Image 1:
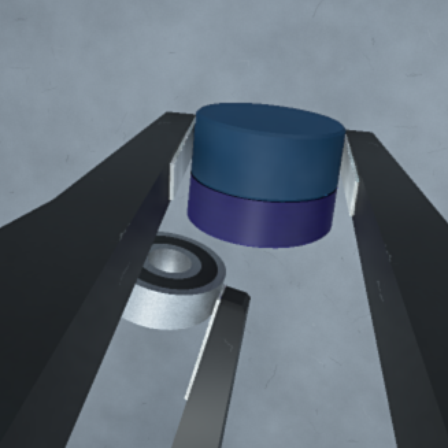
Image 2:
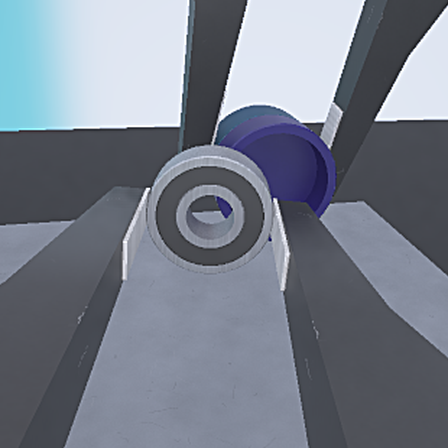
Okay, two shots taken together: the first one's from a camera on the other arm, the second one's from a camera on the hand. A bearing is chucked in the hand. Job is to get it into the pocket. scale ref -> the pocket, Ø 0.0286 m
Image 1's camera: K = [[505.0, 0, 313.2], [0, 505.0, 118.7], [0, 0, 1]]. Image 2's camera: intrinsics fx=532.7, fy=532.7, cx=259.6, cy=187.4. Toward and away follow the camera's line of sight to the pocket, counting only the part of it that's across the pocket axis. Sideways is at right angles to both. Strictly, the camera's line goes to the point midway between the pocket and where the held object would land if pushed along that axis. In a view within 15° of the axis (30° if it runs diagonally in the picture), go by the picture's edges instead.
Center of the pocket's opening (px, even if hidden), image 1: (260, 216)
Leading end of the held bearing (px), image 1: (170, 260)
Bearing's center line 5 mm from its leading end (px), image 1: (164, 278)
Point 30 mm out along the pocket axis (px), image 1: (246, 330)
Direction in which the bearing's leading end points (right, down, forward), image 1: [0.32, -0.93, -0.18]
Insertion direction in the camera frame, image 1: [0.13, -0.97, -0.18]
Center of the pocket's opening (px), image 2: (277, 184)
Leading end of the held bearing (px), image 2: (211, 202)
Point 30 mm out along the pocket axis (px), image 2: (315, 232)
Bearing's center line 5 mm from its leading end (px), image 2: (210, 210)
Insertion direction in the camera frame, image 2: [-0.24, -0.35, 0.91]
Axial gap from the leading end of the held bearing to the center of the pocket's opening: 14 mm
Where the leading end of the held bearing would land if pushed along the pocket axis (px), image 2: (202, 182)
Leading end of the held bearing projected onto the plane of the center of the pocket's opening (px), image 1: (174, 204)
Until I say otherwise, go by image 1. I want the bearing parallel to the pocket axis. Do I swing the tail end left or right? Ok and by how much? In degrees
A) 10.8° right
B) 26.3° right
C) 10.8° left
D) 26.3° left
A
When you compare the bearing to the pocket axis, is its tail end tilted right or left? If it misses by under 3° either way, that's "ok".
Left
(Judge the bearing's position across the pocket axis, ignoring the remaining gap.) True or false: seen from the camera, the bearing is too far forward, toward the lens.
False
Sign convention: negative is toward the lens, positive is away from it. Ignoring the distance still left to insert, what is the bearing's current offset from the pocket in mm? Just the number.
4
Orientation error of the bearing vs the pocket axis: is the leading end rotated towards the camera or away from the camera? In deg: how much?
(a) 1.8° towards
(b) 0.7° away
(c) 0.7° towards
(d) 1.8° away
a
